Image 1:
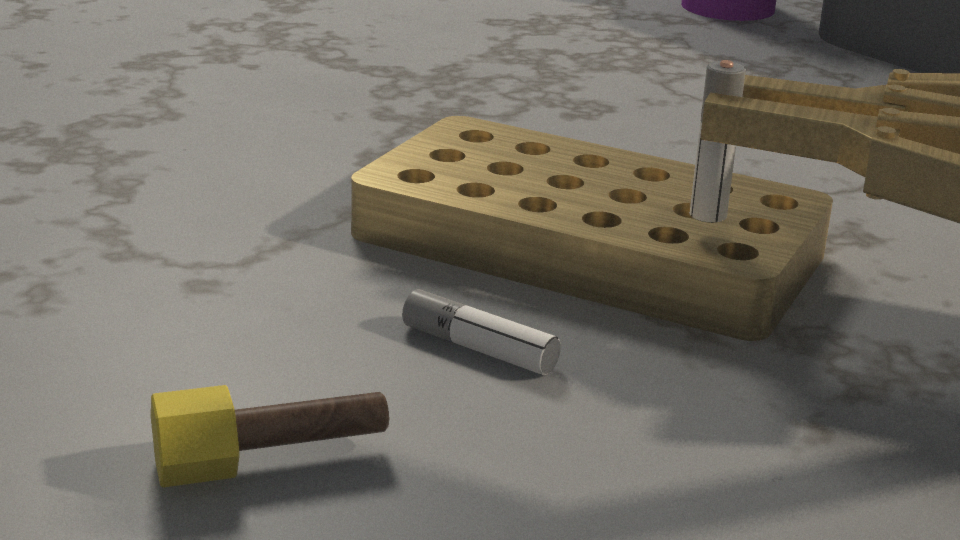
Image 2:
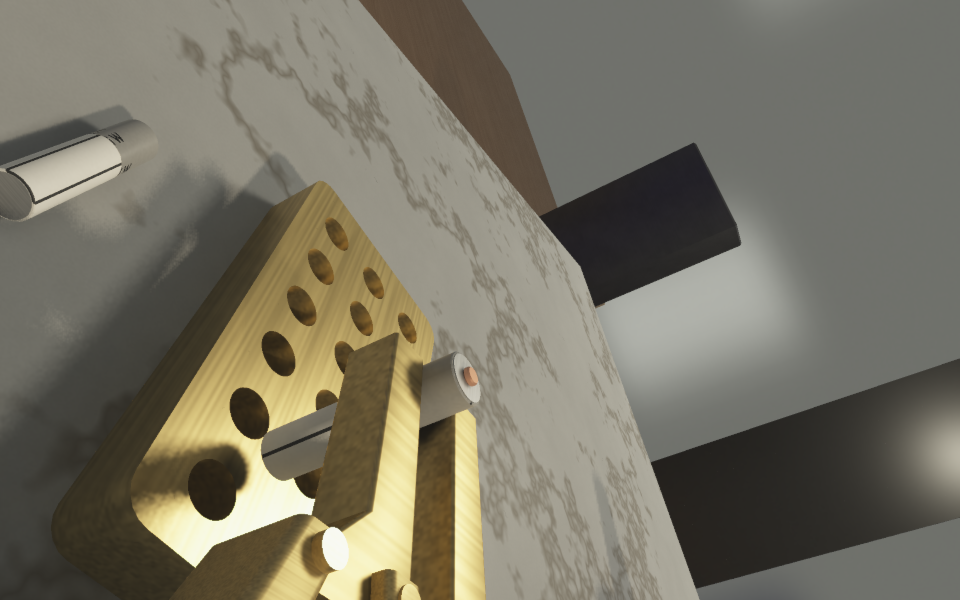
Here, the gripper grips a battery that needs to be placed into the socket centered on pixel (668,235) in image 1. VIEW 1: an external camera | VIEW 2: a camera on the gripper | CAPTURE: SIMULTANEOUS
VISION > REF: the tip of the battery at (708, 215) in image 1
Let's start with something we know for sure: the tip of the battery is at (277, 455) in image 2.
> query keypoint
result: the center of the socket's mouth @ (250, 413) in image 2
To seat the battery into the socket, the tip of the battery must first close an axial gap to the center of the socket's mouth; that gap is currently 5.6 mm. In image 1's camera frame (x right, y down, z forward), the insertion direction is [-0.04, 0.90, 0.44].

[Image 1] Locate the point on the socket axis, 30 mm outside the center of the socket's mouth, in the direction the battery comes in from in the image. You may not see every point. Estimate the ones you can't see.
(679, 135)
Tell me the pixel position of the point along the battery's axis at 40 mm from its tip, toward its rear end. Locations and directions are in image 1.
(724, 80)
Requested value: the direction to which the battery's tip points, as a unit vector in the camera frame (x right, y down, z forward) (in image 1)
[-0.04, 0.90, 0.44]
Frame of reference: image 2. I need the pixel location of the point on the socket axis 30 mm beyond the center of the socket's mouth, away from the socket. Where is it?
(367, 361)
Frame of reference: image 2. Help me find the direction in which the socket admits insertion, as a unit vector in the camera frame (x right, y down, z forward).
[-0.87, 0.39, 0.30]
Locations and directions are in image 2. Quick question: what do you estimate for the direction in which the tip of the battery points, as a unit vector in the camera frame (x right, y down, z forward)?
[-0.87, 0.39, 0.30]
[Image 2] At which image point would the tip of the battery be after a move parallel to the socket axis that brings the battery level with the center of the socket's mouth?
(256, 464)
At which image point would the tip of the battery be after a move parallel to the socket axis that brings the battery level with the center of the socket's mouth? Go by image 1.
(705, 233)
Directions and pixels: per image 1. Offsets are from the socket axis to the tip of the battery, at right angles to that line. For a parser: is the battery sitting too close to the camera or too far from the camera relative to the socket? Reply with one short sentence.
It is too far from the camera.
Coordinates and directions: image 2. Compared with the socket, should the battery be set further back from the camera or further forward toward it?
Further back
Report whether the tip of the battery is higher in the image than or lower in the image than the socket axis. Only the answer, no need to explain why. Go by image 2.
Lower
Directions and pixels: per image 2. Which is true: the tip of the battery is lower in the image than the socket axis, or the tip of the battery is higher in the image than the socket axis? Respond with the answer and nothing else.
Lower
